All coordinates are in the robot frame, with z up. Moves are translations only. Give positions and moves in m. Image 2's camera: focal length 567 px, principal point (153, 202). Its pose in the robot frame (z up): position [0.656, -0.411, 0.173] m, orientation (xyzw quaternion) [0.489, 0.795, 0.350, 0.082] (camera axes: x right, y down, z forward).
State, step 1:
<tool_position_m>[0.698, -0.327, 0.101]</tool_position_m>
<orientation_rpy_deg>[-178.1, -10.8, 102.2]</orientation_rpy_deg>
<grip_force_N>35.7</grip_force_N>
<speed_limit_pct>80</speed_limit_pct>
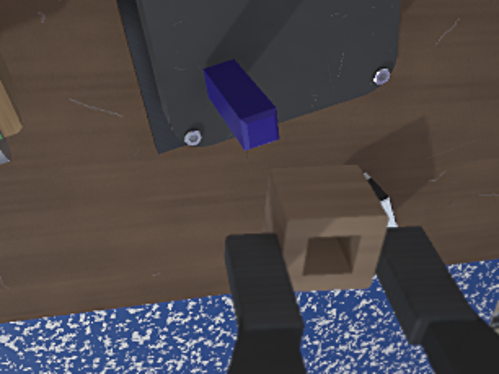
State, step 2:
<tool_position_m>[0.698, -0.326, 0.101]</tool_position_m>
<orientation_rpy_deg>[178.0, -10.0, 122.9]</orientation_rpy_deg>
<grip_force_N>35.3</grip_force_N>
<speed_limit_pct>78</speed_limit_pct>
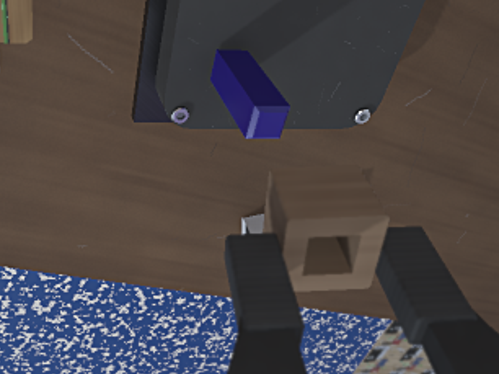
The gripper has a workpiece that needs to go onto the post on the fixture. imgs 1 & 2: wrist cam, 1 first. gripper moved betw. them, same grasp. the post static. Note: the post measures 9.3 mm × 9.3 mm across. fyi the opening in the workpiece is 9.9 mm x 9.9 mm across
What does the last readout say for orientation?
[178.0, -10.0, 122.9]
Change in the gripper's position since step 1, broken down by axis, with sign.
[0.000, 0.001, 0.000]
